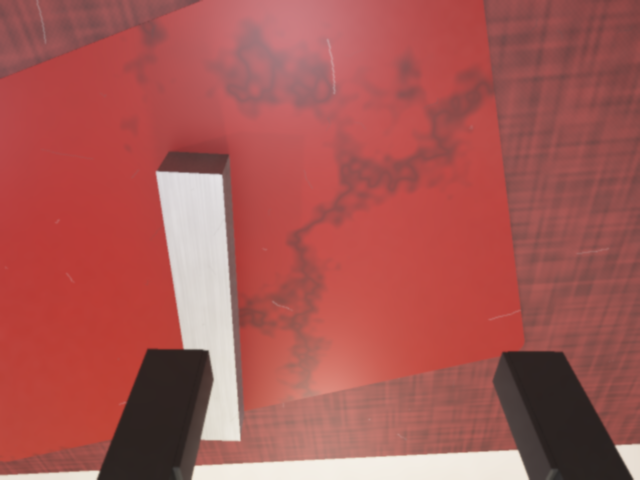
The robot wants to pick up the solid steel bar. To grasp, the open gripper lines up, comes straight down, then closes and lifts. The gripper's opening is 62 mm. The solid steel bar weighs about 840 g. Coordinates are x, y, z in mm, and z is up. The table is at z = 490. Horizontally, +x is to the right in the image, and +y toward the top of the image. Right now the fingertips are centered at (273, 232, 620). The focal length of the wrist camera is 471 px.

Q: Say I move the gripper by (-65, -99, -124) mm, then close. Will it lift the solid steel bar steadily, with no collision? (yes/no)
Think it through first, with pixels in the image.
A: Open fingertips: (158, 307) and (271, 308)
Their height above the table: 6 mm
Way in: clear.
The fingers overlap it by 15 mm from their tips.
Width at the pads: 27 mm
Once gripped, the pads press on it head-on.
Weight: about 840 g
Center of mass: (211, 322), 7 mm horizontally from the middle of where it's gripped
The pads can hold that.
Answer: yes
